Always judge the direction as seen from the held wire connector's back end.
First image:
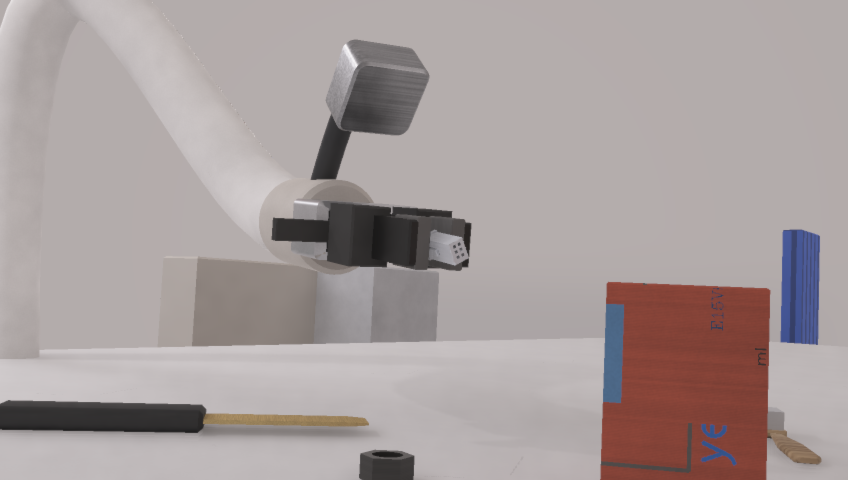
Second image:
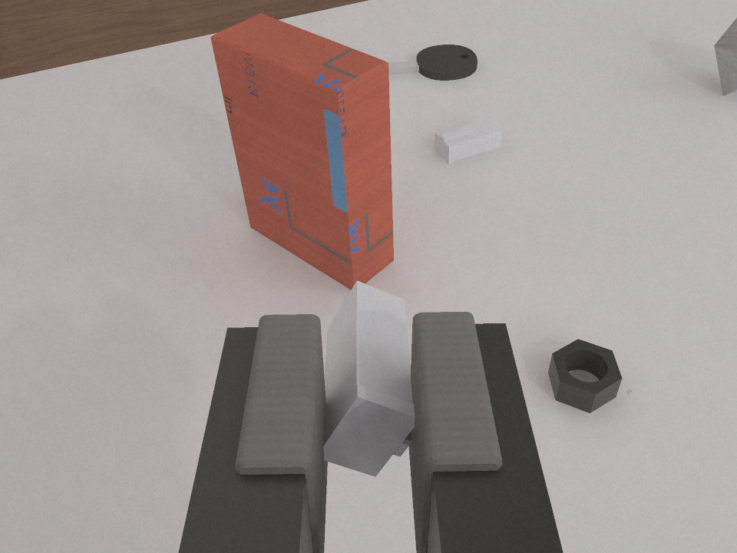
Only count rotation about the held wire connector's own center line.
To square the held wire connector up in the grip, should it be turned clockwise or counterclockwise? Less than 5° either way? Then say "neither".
counterclockwise

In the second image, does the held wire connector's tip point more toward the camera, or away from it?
away
